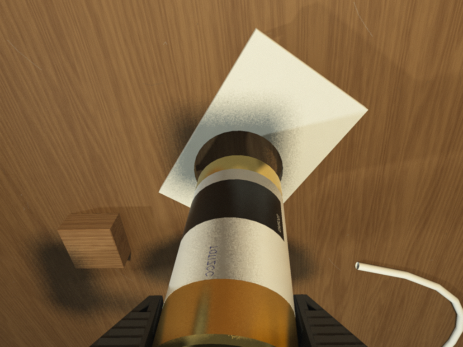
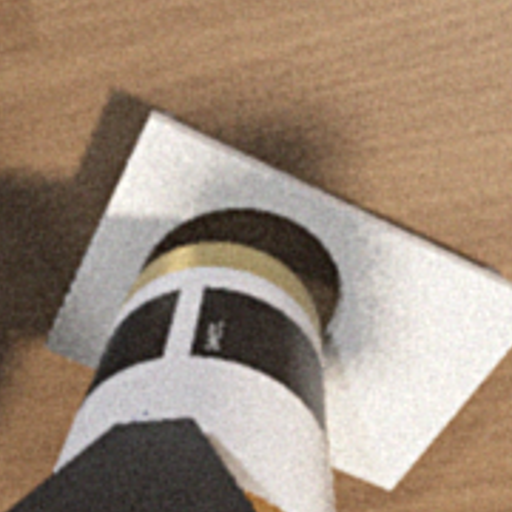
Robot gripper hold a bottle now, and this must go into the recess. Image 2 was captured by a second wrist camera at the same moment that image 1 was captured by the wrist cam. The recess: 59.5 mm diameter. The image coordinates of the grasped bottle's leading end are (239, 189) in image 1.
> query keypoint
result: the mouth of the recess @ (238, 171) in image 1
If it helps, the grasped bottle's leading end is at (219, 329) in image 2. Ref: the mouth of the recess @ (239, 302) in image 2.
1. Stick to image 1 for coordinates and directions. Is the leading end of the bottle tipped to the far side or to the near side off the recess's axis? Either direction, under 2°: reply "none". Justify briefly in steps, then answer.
If it were straight, the bottle would be seen about 35° from end-on
It's seen about 38° from end-on
Its rear end leans 38 - 35 = 3° to the far side, so its leading end points to the near side
So: near side
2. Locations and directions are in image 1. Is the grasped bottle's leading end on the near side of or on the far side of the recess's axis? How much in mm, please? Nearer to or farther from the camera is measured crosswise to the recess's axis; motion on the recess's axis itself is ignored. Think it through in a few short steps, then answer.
Image 1: leading end at (239, 189), recess at (238, 171)
Image 2: leading end at (219, 329), recess at (239, 302)
Let g be the gap along the axis, d the offset away from image 1's camera, and s the offset to the right in image 1
s ≈ 0.7 mm
In image 1 it looks 11.4 mm out along the axis: 0.52 g + 0.86 d = 11.4
In image 2 it looks -5.5 mm across the axis (right is positive): -1.0 d + 0.06 s = -5.5
Solving: g = 12.8 mm, d = 5.5 mm
So: 5.5 mm to the far side
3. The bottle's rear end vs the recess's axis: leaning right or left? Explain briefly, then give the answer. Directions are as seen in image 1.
Leading end at (239, 189)
50 mm back along its center line: (234, 250)
If it were straight, that would be at (238, 246)
The difference has a component of 3.9 px left
At about 1.98 px/mm, that's 3.9 / 1.98 = 2.0 mm
Its rear end leans asin(2.0 / 50) = 2° that way, so its leading end points right
So: left
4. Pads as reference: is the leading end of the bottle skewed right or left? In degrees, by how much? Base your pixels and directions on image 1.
4° right
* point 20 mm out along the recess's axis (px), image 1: (238, 188)
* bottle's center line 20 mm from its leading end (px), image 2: (212, 371)
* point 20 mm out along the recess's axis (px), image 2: (239, 341)
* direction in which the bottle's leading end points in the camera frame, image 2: [0.11, -0.43, 0.90]
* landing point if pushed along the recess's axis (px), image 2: (220, 305)
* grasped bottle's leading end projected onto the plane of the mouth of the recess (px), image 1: (239, 178)
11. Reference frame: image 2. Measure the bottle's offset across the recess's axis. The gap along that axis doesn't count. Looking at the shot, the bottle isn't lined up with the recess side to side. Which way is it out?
Left
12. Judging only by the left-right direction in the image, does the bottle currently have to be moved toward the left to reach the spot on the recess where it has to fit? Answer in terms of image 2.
No
